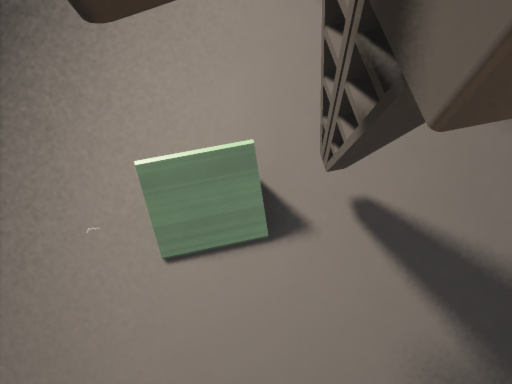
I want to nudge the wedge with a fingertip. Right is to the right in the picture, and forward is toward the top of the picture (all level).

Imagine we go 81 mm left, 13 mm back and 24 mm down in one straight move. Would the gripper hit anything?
Yes
